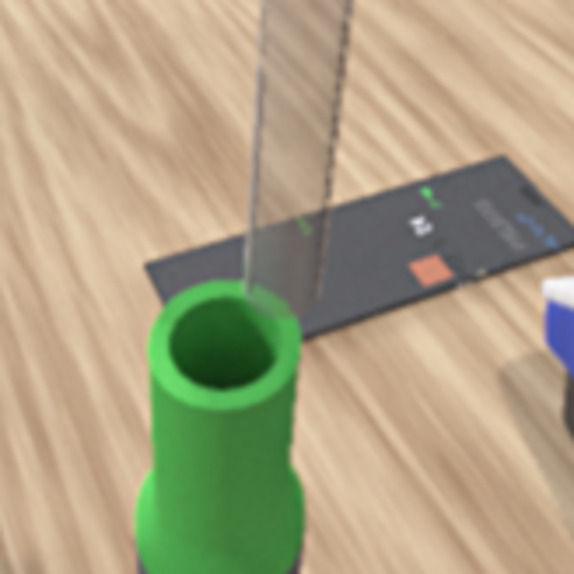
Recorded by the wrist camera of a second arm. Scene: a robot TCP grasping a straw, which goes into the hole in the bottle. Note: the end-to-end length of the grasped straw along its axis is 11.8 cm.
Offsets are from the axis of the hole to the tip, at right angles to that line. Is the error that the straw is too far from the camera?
Yes
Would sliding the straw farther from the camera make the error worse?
Yes
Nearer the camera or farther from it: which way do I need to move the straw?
Nearer the camera.
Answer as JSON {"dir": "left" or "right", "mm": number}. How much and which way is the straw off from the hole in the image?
{"dir": "right", "mm": 6.3}
